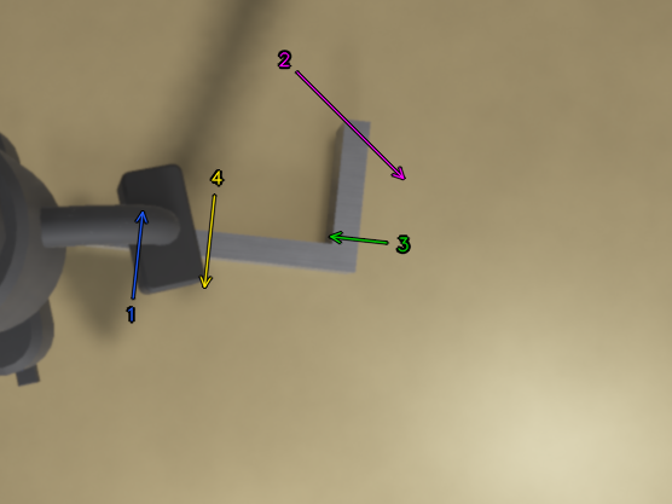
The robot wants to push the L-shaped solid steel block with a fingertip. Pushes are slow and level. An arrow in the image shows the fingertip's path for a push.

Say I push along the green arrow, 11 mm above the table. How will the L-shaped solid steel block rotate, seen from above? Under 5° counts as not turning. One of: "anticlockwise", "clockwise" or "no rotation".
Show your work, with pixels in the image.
The push goes from (386, 242) to (330, 236).
In the image, it goes mostly left.
The center of mass is at (250, 228).
The push's line passes through the center of mass.
Pushing left, through the center of mass, slides it with almost no turn.
Answer: no rotation
